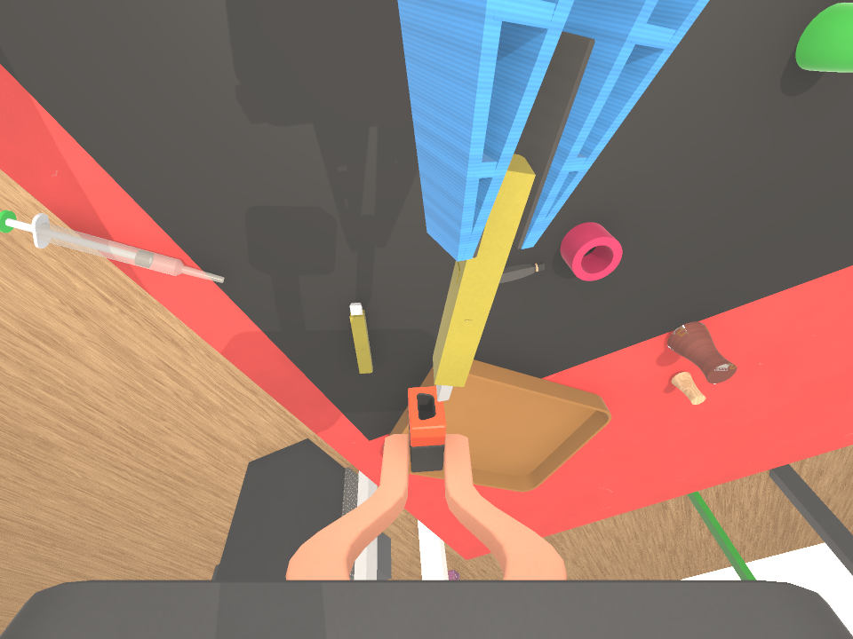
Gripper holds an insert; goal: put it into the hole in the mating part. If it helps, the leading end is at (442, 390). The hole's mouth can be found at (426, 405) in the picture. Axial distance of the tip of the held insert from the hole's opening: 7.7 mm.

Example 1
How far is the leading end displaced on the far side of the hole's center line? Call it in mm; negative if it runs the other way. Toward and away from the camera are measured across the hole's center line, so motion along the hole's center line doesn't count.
-0.6
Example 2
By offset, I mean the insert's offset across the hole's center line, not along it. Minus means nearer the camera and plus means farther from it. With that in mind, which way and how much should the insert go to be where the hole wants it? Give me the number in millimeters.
+0.6 mm
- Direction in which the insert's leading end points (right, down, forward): [-0.16, 0.75, 0.64]
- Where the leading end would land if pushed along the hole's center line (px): (441, 408)
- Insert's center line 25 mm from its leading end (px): (462, 321)
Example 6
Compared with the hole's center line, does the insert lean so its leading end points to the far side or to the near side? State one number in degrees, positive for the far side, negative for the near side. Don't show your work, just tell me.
-0.4
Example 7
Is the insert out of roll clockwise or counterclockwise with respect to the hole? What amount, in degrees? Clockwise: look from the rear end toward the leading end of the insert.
3.1° clockwise
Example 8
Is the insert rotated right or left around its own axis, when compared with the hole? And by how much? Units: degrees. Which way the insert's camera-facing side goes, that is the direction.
3.1° left
